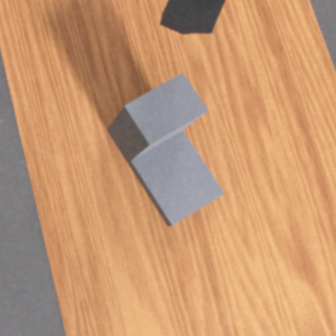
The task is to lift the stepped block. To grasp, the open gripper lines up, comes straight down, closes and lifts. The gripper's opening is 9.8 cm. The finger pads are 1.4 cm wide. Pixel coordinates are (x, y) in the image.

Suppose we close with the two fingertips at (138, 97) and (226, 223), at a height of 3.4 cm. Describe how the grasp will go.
It's held firmly, and lifts cleanly.
